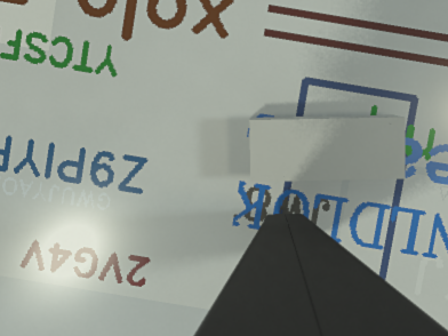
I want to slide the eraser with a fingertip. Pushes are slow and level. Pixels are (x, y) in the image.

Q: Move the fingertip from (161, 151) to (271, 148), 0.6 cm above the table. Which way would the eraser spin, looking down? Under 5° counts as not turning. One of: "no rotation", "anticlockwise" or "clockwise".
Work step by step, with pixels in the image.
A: In the image, it goes mostly right.
The center of mass is at (324, 147).
The push's line passes through the center of mass.
Pushing right, through the center of mass, slides it with almost no turn.
Answer: no rotation
